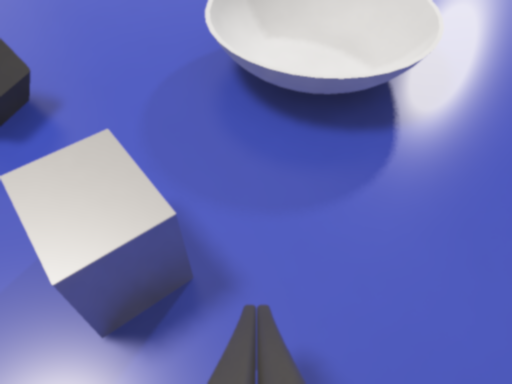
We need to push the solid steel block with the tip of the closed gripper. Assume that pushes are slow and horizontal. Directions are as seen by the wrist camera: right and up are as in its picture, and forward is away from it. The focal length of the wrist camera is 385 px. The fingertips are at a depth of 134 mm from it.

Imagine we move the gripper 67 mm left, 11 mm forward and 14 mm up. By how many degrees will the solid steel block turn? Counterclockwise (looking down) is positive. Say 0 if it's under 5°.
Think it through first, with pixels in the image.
The push goes from (256, 320) to (78, 273).
In the image, it goes mostly left.
The center of mass is at (105, 231). Projected to the push's height, it's at (97, 218).
The push's line passes below the center of mass.
Pushing left, below the center of mass, turns it clockwise.
Answer: -22

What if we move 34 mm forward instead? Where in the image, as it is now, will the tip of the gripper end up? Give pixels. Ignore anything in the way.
(256, 294)

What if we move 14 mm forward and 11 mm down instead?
(256, 337)
